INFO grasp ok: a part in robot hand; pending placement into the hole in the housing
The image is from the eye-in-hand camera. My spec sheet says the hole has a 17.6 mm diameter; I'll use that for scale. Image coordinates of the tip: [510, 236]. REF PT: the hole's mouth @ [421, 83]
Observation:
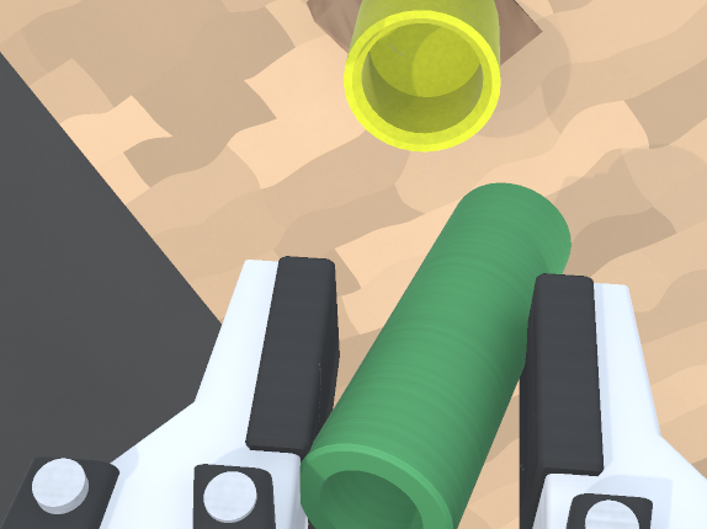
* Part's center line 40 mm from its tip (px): [401, 451]
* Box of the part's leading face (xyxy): [452, 183, 571, 286]
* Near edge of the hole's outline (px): [422, 26]
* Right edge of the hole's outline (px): [483, 85]
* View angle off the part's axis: 36°
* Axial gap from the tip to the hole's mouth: 25.1 mm
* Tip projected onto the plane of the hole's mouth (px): [506, 139]
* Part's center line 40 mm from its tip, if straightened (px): [519, 471]
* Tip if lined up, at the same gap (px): [411, 174]

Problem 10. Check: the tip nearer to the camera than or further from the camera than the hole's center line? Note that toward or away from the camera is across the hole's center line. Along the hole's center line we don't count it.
Further

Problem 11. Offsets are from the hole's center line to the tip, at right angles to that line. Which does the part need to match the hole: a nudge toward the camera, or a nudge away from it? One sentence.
It needs a nudge toward the camera.

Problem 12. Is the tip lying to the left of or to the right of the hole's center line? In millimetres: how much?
Right, 12.6 mm

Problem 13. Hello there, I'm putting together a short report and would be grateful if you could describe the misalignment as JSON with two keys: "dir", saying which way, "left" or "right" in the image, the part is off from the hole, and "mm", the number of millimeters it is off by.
{"dir": "right", "mm": 12.6}

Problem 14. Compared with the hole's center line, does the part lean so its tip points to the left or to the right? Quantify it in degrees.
Right, 17°

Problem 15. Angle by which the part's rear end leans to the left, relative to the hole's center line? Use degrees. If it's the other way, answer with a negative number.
17
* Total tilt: 17°
